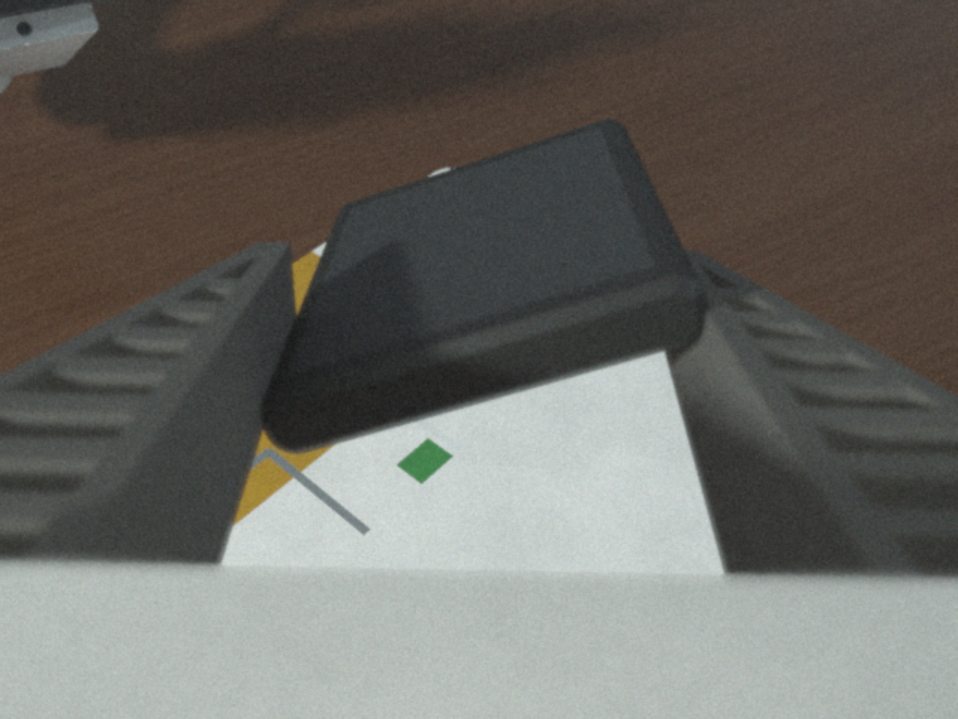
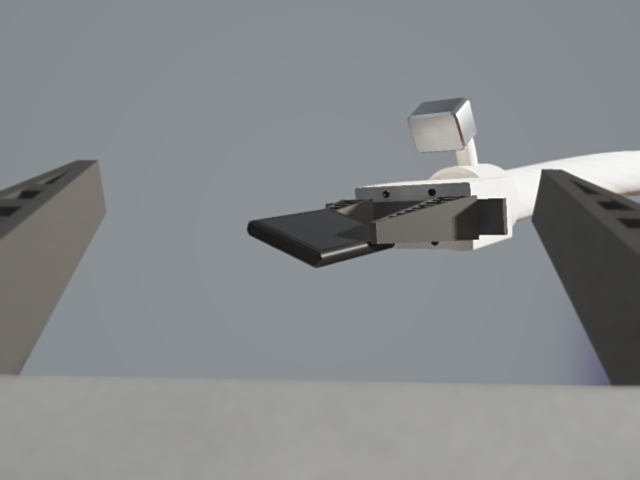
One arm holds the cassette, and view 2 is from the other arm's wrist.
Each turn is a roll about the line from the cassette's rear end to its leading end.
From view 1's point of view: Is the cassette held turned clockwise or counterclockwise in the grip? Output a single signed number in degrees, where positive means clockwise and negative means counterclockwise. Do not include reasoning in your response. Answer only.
-20
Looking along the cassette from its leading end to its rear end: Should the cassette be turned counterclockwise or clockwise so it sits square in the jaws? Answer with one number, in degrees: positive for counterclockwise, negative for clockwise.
20
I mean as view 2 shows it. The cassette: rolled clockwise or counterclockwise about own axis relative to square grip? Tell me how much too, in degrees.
20° clockwise
